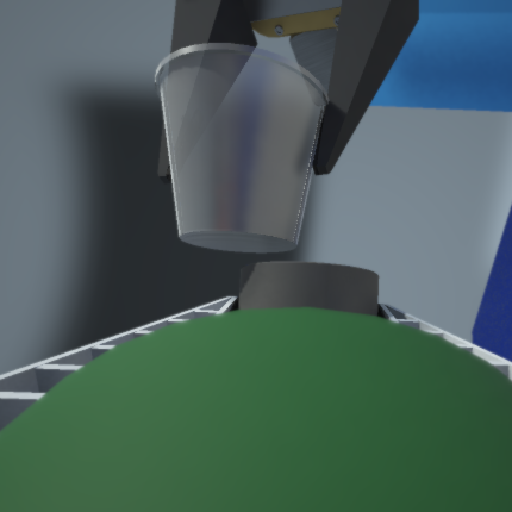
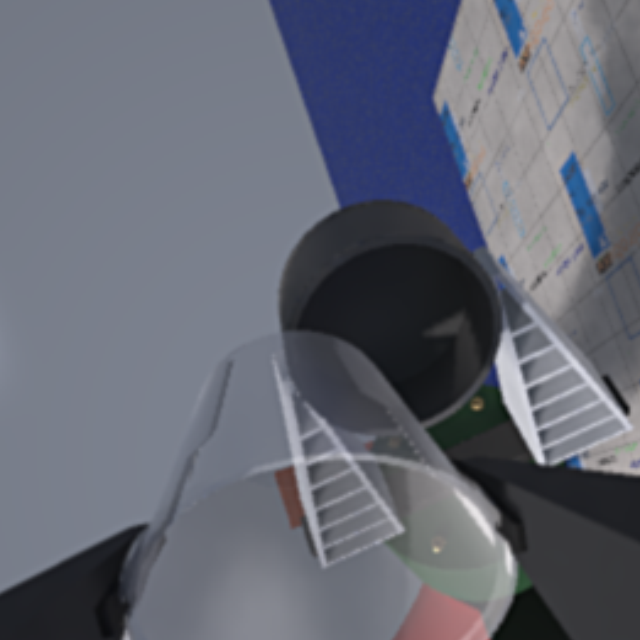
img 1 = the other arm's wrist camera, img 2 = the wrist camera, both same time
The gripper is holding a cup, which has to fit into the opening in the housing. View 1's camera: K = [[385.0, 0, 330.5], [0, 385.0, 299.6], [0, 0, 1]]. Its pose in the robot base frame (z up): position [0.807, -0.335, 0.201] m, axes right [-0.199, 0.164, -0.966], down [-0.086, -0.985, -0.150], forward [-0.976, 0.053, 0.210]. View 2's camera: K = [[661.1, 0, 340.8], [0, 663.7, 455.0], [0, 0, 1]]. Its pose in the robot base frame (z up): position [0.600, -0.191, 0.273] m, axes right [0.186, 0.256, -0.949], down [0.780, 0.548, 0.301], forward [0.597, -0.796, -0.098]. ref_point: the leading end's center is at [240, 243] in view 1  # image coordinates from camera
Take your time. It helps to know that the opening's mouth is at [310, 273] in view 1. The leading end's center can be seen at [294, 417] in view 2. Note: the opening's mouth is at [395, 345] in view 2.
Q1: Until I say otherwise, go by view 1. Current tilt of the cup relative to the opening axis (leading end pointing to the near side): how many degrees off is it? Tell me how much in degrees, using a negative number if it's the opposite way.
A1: -2
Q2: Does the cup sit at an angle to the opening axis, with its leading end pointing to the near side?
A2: No
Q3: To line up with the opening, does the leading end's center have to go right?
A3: Yes
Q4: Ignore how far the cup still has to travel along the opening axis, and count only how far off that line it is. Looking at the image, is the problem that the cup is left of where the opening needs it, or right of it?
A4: It's left of it.
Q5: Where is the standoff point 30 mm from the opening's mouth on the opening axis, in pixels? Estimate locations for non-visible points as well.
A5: [314, 193]
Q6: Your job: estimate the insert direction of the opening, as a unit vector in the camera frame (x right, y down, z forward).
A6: [-0.04, 1.00, -0.08]
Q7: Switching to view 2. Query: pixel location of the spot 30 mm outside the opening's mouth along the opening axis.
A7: [428, 416]
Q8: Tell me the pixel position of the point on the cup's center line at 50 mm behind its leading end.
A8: [322, 595]
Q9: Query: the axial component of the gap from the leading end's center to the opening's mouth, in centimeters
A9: 0.99 cm
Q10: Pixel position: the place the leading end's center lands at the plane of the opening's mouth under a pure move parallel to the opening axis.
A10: [291, 394]
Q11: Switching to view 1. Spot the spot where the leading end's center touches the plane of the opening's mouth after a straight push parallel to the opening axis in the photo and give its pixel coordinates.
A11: [238, 270]
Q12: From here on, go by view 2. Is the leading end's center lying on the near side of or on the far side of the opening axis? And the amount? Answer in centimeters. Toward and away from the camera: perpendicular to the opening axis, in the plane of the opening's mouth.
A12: Far side, 0.44 cm
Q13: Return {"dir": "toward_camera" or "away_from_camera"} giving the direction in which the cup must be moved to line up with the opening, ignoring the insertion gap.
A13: {"dir": "toward_camera"}
